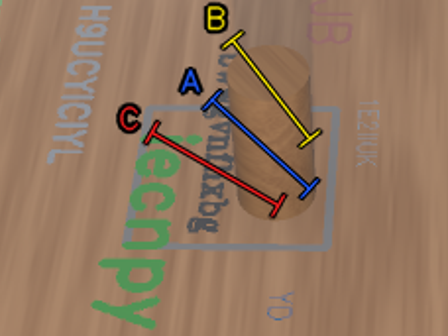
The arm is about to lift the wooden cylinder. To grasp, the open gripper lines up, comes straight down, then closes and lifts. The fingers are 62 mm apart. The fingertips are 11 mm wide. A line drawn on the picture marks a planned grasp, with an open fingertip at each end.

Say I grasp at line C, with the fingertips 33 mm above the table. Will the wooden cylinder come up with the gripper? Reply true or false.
false
